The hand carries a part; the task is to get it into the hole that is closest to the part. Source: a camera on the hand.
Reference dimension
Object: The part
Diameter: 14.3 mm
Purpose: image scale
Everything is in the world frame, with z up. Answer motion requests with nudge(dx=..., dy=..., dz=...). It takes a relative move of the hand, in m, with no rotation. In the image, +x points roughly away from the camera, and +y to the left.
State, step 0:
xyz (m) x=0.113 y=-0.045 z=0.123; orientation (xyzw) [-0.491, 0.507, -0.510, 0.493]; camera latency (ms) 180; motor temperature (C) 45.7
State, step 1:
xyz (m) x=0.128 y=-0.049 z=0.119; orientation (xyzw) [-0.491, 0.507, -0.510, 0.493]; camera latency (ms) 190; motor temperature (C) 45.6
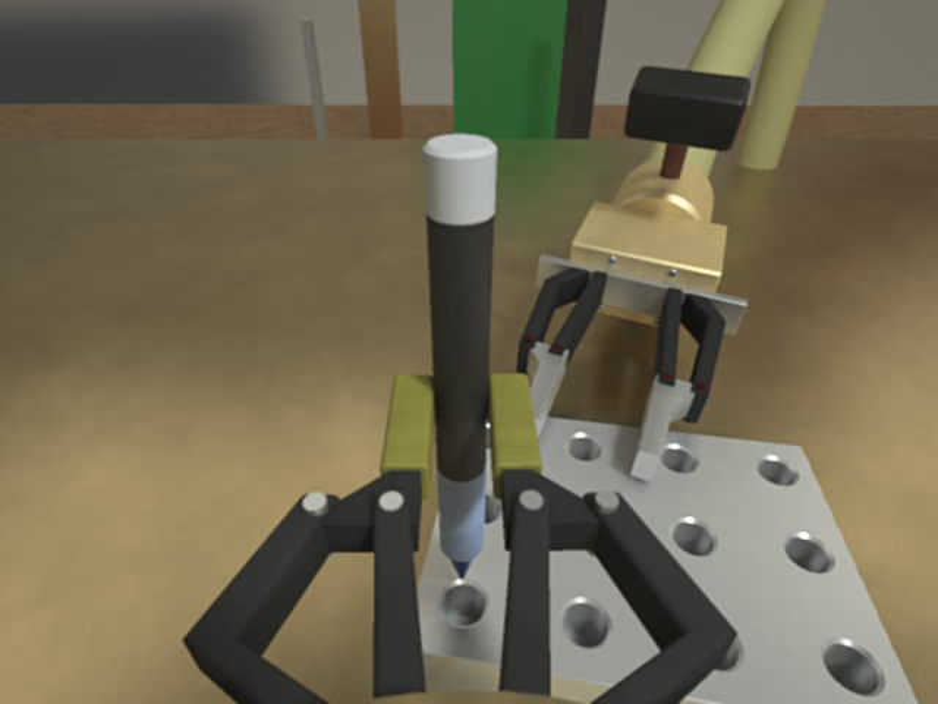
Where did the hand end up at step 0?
x=0.113 y=-0.045 z=0.123

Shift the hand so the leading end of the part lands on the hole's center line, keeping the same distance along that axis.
nudge(dx=-0.006, dy=0.000, dz=0.000)

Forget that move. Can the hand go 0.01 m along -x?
nudge(dx=-0.010, dy=0.000, dz=0.000)

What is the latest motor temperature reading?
45.6 C
